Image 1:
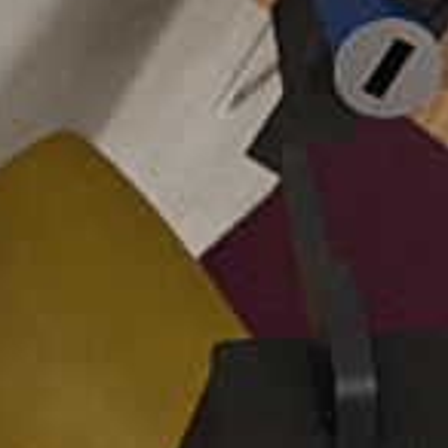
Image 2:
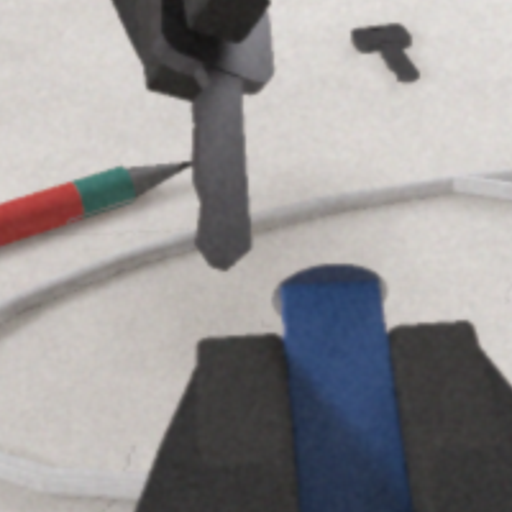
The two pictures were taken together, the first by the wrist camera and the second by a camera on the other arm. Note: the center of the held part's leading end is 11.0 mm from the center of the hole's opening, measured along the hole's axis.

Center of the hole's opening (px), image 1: [388, 68]
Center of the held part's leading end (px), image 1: [291, 163]
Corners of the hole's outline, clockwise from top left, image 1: [396, 36], [416, 46], [380, 100], [360, 90]
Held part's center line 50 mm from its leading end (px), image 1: [351, 439]
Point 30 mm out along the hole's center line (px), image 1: [435, 186]
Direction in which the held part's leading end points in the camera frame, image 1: [-0.11, -0.39, 0.92]
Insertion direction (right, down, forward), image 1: [-0.11, -0.39, 0.92]
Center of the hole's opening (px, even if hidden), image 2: [329, 296]
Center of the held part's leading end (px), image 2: [222, 265]
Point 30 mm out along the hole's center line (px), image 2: [308, 107]
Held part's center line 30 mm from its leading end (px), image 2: [215, 93]
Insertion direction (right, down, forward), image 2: [0.08, 0.73, -0.67]
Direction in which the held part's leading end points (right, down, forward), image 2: [0.08, 0.73, -0.67]
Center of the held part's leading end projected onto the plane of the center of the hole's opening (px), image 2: [225, 340]
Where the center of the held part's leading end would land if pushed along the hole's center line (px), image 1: [282, 121]
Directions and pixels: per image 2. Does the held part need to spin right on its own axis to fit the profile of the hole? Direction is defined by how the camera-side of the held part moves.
No
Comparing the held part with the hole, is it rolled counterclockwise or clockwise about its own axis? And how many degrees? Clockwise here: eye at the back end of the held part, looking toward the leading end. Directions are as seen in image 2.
Counterclockwise, 32°
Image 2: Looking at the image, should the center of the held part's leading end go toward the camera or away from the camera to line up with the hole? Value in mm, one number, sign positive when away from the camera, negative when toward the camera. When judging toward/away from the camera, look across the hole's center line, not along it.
-7.8
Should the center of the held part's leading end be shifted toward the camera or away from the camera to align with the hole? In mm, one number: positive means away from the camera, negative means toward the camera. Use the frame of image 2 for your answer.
-7.8
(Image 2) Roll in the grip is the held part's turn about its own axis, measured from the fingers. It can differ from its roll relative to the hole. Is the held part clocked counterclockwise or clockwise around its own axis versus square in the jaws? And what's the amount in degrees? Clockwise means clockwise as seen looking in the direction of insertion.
0°
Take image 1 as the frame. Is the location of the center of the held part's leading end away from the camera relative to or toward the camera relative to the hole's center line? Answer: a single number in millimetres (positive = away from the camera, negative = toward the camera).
2.9
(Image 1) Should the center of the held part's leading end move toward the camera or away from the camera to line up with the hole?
Toward
